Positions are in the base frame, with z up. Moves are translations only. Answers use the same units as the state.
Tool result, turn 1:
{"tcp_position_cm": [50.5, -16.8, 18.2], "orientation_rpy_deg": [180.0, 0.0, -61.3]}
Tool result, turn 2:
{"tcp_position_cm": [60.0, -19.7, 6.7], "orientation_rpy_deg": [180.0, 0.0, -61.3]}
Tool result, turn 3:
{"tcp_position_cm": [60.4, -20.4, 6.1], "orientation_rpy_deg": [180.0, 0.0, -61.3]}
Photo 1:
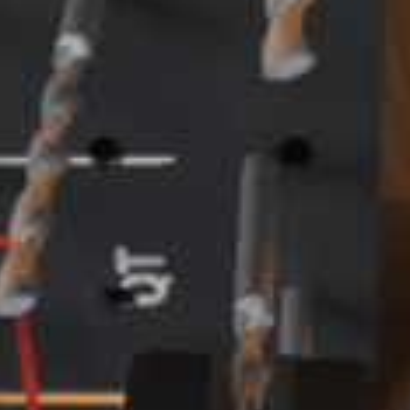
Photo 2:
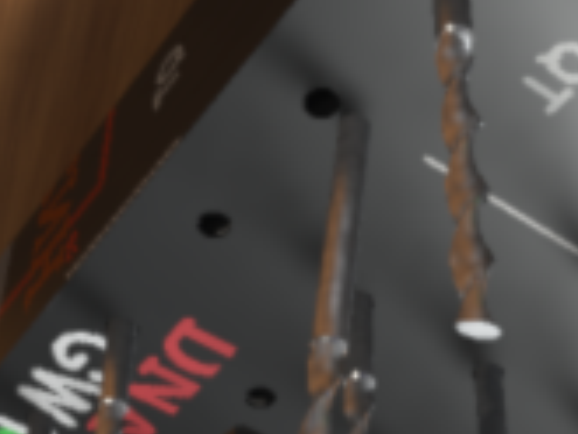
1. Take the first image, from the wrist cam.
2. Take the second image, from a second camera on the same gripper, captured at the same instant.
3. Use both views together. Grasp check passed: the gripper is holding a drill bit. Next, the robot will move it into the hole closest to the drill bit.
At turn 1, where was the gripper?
[50.5, -16.8, 18.2]

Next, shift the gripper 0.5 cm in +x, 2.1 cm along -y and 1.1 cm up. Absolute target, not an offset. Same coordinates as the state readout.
[60.9, -22.5, 7.2]

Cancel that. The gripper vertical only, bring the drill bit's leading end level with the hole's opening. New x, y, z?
[60.4, -20.4, 6.0]
